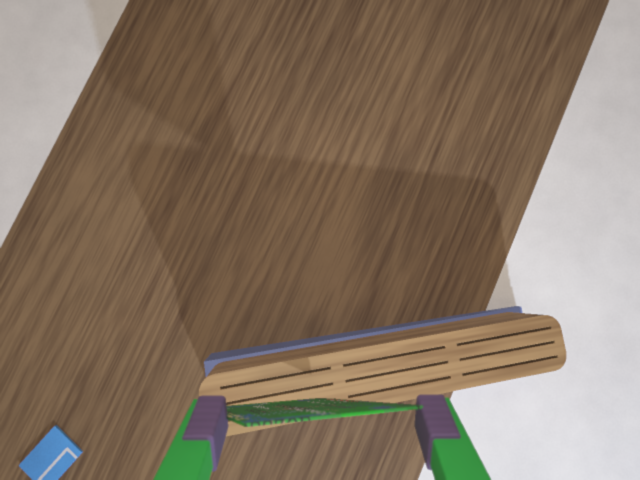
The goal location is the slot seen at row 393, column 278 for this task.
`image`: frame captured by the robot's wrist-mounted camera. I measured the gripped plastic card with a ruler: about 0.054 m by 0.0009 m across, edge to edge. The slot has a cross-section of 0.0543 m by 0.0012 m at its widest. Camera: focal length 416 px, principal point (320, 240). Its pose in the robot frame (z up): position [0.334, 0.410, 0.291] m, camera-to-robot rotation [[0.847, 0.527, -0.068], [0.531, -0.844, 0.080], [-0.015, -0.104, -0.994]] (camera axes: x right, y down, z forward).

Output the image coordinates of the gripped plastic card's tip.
(265, 403)
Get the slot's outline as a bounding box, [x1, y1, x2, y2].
[224, 382, 331, 405]
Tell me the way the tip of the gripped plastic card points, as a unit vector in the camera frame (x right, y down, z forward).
[-0.36, 0.31, 0.88]
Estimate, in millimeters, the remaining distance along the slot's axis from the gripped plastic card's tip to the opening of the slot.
Unclear from nearly end-on: roughly 1 to 24 mm. A look from the side would help.
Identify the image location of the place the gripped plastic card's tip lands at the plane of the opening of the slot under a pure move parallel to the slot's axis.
(265, 396)
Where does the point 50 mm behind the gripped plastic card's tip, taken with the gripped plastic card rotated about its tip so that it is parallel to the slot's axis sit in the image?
(263, 442)
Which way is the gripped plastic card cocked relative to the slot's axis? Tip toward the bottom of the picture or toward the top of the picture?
down
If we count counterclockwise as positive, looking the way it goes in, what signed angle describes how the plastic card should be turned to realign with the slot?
8.2°
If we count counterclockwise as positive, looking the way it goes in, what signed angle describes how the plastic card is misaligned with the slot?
-8.2°
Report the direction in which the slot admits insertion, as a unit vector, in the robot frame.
[-0.10, -0.09, -0.99]
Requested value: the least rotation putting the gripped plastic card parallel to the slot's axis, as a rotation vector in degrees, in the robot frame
[17, -7, -1]
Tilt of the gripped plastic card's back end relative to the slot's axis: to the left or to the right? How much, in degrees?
right, 14.8 degrees
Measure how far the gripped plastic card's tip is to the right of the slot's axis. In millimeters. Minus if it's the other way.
-6.3
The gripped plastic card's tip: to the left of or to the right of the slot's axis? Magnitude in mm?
left, 6.3 mm
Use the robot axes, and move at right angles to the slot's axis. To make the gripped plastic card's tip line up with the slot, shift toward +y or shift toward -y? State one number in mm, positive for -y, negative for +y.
-4.3
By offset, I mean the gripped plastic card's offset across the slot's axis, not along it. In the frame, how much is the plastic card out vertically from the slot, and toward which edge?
1.2 mm, toward the bottom edge
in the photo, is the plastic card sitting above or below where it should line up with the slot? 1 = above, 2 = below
2
